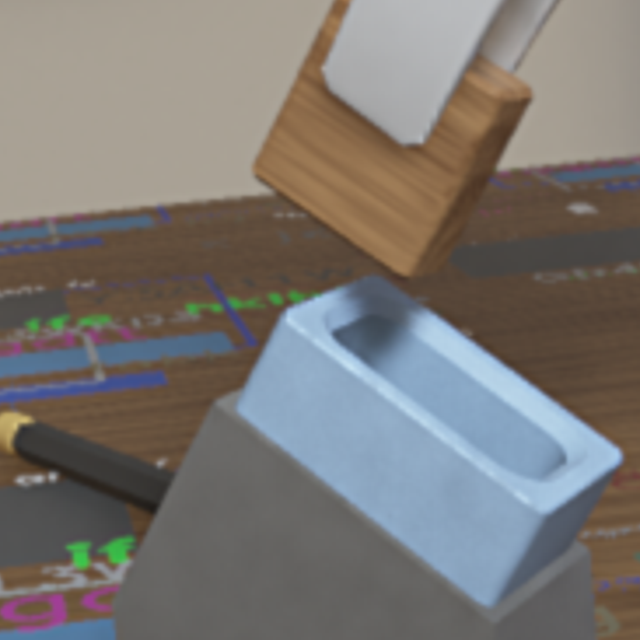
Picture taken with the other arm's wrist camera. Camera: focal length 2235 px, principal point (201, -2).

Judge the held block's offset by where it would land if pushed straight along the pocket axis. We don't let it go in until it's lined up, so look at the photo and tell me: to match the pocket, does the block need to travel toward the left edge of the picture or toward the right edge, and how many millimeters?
Toward the right edge, 23 mm

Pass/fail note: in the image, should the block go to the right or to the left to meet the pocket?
To the right

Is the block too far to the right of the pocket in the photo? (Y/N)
N

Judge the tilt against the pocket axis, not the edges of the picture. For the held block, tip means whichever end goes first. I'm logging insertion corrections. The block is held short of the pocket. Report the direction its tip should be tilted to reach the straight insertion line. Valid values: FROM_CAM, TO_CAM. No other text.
FROM_CAM

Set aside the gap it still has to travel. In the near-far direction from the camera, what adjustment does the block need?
Move it nearer the camera.

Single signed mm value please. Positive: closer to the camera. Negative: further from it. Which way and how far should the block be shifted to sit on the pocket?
6

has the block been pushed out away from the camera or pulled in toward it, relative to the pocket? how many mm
pushed out away from the camera, 6 mm
